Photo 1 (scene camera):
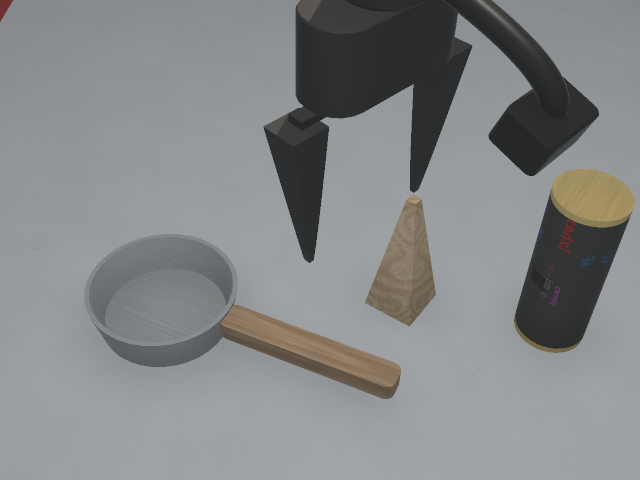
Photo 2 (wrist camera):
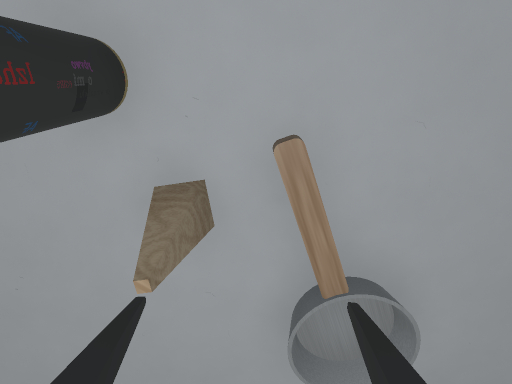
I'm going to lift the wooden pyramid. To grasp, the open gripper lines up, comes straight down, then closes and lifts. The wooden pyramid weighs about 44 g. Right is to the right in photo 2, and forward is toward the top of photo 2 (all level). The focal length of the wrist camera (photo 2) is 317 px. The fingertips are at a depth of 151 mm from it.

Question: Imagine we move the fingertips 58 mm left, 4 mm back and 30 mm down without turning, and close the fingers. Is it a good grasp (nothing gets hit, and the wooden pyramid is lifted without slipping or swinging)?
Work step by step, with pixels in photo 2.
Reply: Open fingertips: (61, 269) and (231, 274)
Their height above the table: 86 mm
Way in: clear.
The fingers overlap it by 19 mm from their tips.
Width at the pads: 14 mm
Once gripped, the pads press on it about 15° from head-on.
Weight: about 44 g
Center of mass: (176, 223), 5 mm horizontally from the middle of where it's gripped
The pads can hold that.
Answer: Yes.
